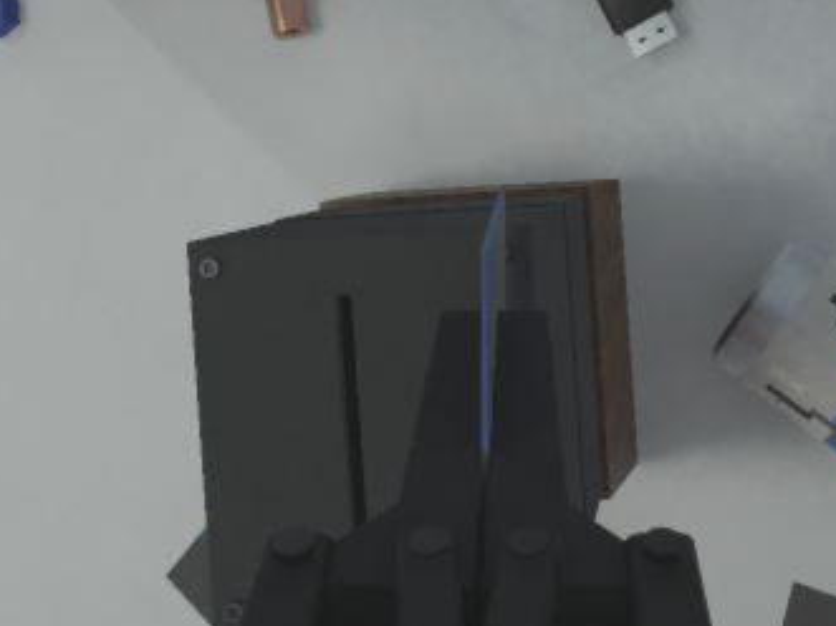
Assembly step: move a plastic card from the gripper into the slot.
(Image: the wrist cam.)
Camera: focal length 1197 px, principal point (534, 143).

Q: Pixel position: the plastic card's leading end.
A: (503, 322)

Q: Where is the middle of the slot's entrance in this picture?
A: (353, 432)

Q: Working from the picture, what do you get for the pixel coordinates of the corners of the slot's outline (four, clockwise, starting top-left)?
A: (337, 296), (350, 296), (368, 568), (356, 568)

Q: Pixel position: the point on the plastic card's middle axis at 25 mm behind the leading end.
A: (499, 351)

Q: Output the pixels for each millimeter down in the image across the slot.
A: 4.9

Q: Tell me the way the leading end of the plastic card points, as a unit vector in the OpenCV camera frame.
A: [0.00, -0.05, 1.00]

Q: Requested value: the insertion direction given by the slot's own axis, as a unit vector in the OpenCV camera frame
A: [0.14, -0.02, 0.99]

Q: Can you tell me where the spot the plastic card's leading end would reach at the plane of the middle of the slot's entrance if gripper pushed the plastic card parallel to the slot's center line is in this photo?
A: (505, 320)

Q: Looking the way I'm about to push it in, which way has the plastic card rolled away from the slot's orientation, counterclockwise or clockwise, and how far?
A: Clockwise, 4°.

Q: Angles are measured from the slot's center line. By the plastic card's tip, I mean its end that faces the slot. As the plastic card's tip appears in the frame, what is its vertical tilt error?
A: Tip tilted up

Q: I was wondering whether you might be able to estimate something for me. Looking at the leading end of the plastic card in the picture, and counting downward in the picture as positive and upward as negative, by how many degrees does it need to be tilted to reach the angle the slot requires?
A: +2°

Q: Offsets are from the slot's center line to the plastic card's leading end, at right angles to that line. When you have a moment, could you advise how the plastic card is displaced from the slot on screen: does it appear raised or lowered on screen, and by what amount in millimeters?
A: Raised, 24 mm

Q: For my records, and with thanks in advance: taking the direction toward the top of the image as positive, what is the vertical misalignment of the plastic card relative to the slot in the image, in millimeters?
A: +24 mm
